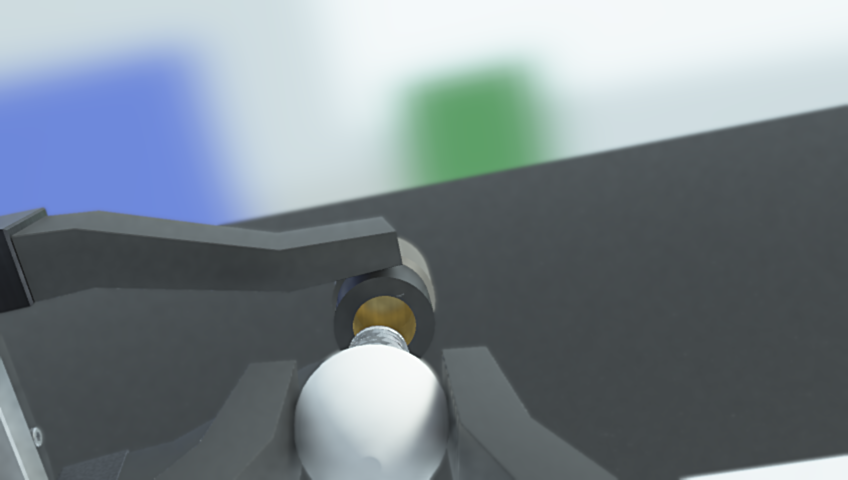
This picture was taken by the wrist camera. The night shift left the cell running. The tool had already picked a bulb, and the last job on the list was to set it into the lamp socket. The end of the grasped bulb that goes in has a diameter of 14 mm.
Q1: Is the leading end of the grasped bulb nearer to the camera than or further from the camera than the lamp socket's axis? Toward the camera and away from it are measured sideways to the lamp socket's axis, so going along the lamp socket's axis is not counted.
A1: Further

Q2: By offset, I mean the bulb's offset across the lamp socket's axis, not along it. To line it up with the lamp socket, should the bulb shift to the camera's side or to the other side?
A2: the camera's side
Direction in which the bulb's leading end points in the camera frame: [-0.03, -0.24, 0.97]
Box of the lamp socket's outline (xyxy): [353, 296, 415, 355]
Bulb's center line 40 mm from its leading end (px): [370, 451]
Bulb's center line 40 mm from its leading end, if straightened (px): [379, 450]
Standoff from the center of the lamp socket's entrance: 10 mm

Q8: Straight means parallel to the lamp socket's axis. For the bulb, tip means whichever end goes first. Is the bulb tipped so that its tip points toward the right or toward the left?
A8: Its tip points toward the right.
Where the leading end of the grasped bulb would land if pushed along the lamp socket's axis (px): [378, 336]
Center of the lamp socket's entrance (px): [384, 325]

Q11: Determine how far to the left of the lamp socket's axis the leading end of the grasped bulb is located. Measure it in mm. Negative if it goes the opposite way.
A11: 2

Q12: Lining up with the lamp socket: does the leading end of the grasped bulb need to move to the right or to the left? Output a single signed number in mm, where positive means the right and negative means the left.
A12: 2
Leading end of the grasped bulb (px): [378, 353]
